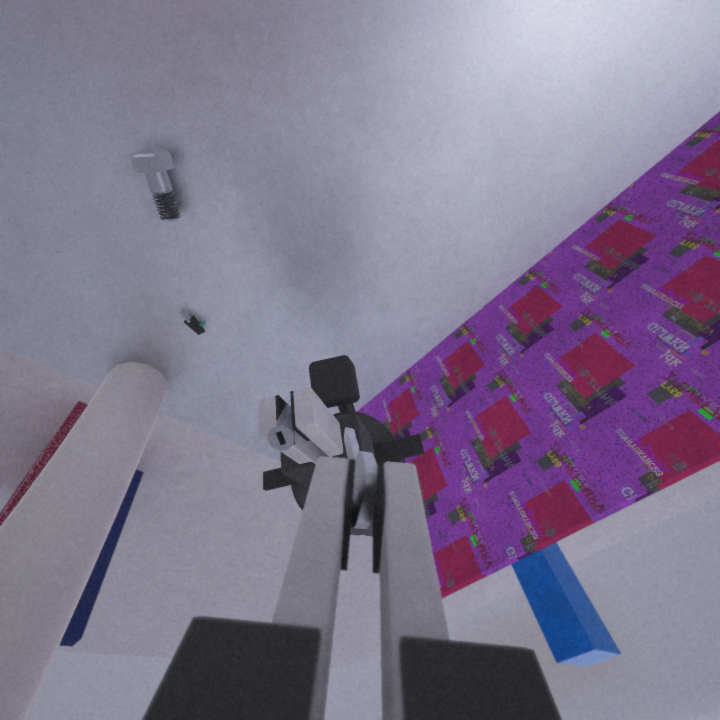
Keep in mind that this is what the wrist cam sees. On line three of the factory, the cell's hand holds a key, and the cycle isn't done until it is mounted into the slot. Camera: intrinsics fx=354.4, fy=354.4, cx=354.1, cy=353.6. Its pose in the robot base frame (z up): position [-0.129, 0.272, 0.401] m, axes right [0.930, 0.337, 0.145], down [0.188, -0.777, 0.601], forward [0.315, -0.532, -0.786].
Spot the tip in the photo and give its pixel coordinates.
(347, 429)

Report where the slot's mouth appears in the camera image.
(281, 438)

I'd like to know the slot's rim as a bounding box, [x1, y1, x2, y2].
[275, 431, 286, 445]

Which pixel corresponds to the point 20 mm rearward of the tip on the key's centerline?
(353, 454)

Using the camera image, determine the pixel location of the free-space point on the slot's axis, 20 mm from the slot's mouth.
(267, 464)

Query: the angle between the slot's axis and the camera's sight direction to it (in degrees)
32

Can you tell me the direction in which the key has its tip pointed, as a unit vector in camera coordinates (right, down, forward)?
[-0.12, -0.22, 0.97]

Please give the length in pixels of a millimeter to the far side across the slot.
2.0

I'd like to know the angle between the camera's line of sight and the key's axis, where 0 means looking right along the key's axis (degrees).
25

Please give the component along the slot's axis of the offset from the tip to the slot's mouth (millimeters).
9

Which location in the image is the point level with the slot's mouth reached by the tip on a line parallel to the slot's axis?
(349, 419)

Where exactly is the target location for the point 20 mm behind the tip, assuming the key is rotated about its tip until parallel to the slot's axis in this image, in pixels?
(343, 456)

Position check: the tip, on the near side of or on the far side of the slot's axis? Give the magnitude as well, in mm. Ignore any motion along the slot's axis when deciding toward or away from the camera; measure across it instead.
19 mm to the near side

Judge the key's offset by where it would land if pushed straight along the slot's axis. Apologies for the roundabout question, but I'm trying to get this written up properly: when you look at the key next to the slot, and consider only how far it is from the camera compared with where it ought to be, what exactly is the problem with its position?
It's too close to the camera

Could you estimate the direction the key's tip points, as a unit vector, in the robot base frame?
[0.15, -0.39, -0.91]

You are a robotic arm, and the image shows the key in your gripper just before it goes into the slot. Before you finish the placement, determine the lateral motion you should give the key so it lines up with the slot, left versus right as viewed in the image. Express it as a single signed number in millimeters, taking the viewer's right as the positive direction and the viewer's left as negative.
-25 mm

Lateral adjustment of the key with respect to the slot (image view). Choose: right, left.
Left

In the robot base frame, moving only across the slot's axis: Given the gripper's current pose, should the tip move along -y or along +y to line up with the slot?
-y

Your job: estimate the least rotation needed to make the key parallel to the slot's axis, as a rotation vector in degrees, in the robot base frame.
[5, -8, 4]

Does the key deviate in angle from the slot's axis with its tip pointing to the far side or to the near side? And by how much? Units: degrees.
6° to the far side

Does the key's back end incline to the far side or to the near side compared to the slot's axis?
Near side

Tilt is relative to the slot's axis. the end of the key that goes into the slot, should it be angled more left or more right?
right

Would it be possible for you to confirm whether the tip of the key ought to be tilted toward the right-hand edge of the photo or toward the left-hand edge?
It ought to be tilted toward the right-hand edge.

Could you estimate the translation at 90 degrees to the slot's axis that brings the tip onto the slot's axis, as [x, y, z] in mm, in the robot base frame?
[-25.0, -19.4, -2.2]

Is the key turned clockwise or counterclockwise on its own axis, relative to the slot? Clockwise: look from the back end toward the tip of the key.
Clockwise
